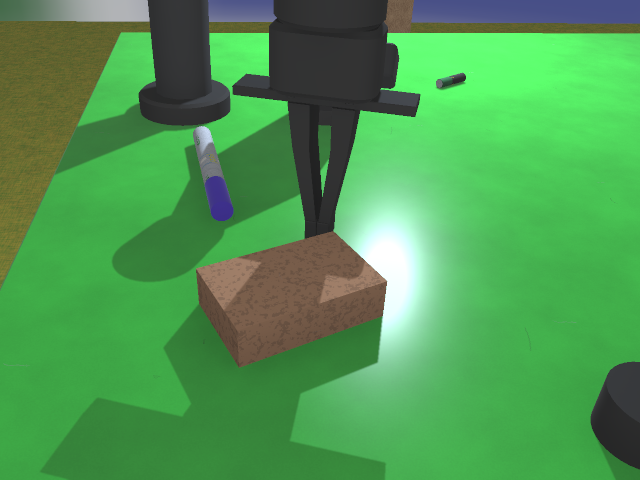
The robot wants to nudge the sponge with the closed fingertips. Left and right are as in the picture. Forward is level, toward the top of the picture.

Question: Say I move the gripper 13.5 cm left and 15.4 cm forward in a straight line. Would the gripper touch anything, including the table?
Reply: Yes.
